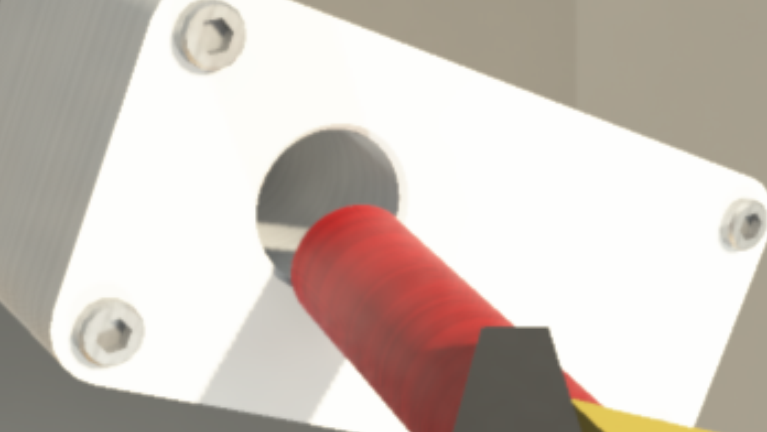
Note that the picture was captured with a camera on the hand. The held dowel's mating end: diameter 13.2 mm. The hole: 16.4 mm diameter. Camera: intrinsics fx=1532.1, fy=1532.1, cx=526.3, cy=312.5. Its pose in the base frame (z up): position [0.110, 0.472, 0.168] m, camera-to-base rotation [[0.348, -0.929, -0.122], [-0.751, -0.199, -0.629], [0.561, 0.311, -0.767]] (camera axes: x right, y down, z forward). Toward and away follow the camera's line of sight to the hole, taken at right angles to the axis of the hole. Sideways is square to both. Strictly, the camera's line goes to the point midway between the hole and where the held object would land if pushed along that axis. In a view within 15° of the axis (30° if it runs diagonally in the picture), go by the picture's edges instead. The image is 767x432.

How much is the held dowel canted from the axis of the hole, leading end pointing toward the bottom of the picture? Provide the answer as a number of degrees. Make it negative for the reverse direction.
-7
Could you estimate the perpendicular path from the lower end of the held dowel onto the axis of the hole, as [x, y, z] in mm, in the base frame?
[4.5, 3.2, 0.0]
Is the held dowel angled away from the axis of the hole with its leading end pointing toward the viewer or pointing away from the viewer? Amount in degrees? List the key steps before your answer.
Leading end at (347,260)
20 mm back along its center line: (425,340)
If it were straight, that would be at (449,322)
The difference has a component of 10.3 px toward the viewer
At about 8.62 px/mm, that's 10.3 / 8.62 = 1.2 mm
Its rear end leans asin(1.2 / 20) = 3° that way, so its leading end points away from the viewer
Answer: away, 3 deg
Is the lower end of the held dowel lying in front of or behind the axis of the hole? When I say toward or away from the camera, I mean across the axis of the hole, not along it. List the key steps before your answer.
Leading end at (347,260), hole at (332,209)
Gap along the axis ≈ 0.9 mm
Pushed straight in, it lands at (343,258)
Its miss has a component of 34.3 px away from the viewer
Scale that way ≈ 8.34 px/mm
Offset = 34.3 / 8.34 = 4.1 mm
Answer: behind
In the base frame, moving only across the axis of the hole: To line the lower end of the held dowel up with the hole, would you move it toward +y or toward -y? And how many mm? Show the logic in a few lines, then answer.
Move toward the bottom of the picture ≈ -3.7 mm, along [-0.98, 0.22, 0.00]
Move away from the viewer ≈ -4.1 mm, along [-0.22, -0.98, 0.00]
y: -3.7 × 0.22 + -4.1 × -0.98 = 3.2 mm
Answer: +y, 3.2 mm
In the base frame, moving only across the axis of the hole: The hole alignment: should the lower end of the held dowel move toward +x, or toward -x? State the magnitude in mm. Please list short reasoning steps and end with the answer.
Move toward the bottom of the picture ≈ -3.7 mm, along [-0.98, 0.22, 0.00]
Move away from the viewer ≈ -4.1 mm, along [-0.22, -0.98, 0.00]
x: -3.7 × -0.98 + -4.1 × -0.22 = 4.5 mm
Answer: +x, 4.5 mm
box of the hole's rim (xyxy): [258, 130, 402, 286]
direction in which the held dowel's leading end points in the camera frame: [-0.45, -0.40, 0.80]
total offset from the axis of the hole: 5.6 mm
